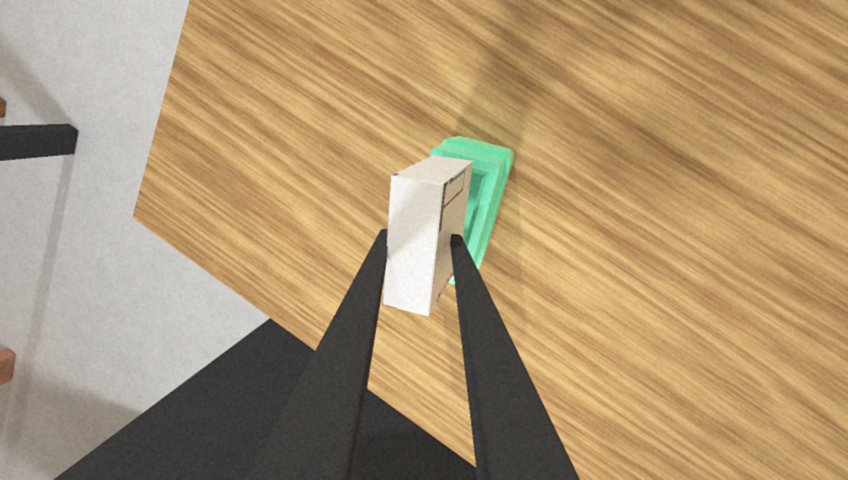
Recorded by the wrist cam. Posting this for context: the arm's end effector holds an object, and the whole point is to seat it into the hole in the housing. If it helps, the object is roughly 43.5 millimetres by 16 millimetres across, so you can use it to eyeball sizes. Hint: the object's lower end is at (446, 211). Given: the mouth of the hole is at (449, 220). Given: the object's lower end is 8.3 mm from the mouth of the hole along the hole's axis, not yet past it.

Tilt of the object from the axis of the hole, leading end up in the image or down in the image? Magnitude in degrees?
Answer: up, 2°
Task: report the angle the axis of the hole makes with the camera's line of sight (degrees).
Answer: 20°
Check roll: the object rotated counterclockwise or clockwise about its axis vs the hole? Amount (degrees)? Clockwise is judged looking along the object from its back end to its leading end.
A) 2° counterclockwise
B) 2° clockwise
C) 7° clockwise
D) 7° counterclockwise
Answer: D
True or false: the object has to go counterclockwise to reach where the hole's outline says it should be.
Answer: False.
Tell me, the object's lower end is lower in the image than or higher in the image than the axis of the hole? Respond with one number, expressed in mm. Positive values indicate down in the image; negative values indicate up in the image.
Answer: -6.0
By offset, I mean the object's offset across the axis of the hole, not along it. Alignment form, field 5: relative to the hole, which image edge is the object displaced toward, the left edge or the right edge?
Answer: Right edge
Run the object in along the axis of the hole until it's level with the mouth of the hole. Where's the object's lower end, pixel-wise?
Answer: (451, 207)
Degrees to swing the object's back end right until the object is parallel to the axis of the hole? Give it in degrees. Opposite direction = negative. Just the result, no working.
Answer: 1
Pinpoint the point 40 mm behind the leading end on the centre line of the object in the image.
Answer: (415, 243)
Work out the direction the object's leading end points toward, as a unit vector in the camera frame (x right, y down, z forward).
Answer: [0.30, -0.31, 0.90]
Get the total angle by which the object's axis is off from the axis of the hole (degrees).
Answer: 2°
